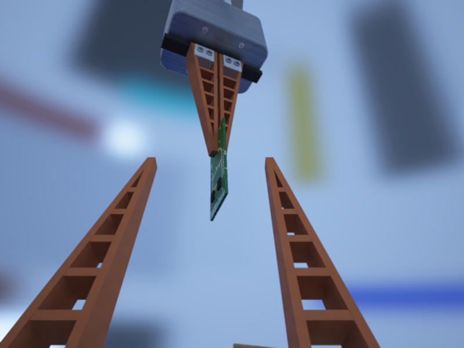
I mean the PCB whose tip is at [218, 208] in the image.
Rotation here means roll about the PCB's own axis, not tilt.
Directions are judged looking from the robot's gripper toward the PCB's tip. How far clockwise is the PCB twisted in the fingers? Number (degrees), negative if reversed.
7

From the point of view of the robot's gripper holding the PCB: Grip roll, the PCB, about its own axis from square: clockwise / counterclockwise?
clockwise

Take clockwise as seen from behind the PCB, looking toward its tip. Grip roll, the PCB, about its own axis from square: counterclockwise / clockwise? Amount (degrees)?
clockwise, 7 degrees

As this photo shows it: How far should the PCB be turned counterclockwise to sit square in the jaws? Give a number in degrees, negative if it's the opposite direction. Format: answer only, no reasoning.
-7
